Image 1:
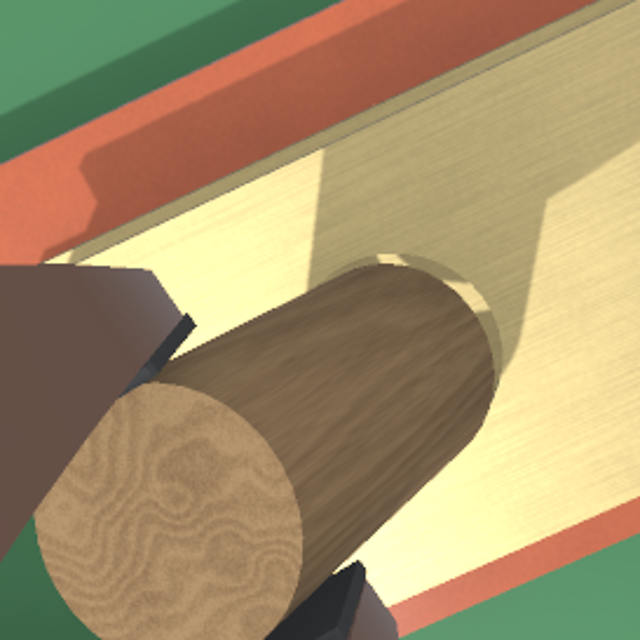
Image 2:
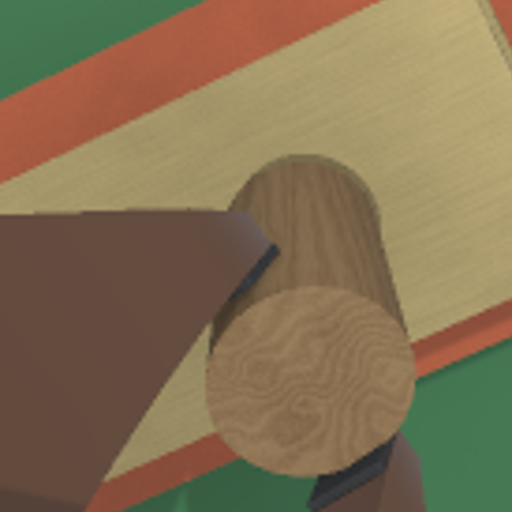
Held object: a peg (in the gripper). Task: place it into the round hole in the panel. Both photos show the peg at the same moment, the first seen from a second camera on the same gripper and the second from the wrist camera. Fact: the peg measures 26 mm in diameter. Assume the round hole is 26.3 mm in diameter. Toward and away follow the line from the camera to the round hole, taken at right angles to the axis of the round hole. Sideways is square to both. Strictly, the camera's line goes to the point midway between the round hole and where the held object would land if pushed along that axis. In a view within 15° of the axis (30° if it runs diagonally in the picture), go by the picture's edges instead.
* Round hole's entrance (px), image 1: x=396, y=356
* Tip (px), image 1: x=391, y=369
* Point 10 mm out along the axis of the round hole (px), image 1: x=386, y=383
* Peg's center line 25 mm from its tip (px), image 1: x=307, y=428
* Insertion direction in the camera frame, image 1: [0.00, -0.21, 0.98]
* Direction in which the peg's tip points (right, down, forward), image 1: [0.24, -0.14, 0.96]
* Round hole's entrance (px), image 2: x=307, y=226
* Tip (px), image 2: x=300, y=234
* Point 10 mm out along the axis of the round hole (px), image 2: x=294, y=243
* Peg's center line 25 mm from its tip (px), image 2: x=305, y=290
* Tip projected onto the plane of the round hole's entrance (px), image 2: x=307, y=226
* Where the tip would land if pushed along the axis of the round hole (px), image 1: x=396, y=356
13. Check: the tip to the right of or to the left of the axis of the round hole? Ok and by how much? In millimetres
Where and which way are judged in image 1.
0.0 mm
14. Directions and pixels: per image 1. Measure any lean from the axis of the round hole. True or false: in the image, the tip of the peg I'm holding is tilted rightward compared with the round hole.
True
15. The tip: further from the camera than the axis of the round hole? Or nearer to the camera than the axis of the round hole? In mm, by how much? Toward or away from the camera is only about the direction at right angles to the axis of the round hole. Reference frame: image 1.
0.0 mm
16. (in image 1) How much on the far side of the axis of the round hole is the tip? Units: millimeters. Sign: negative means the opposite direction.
0.0
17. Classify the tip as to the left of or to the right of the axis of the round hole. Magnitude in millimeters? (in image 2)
0.0 mm
